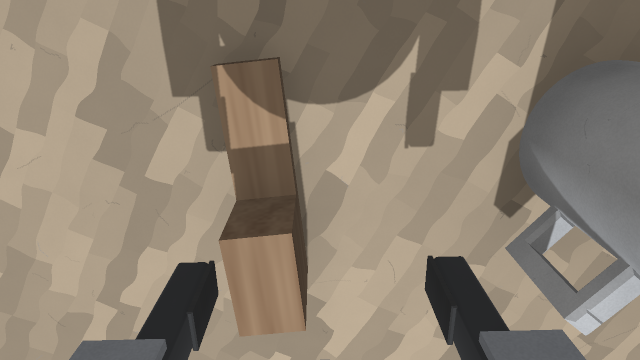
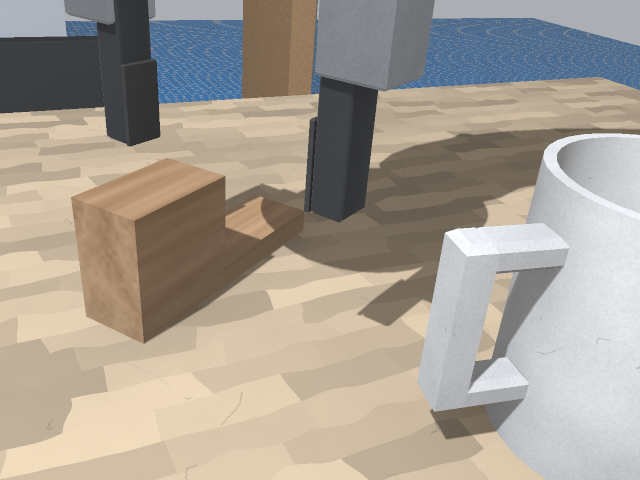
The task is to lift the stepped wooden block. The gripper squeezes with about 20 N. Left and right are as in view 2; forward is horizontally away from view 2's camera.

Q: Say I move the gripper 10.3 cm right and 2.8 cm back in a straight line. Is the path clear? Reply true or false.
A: false
